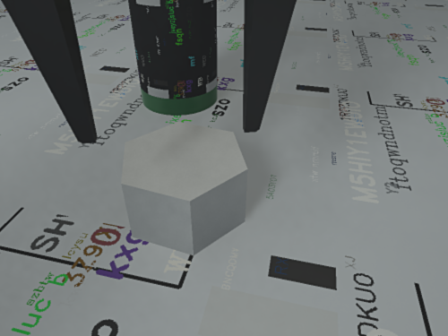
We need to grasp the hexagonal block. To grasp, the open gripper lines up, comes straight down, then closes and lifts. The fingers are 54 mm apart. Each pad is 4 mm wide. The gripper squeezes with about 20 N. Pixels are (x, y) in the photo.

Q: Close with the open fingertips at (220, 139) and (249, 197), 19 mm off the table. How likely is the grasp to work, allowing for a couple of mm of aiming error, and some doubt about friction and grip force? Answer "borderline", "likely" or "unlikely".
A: borderline
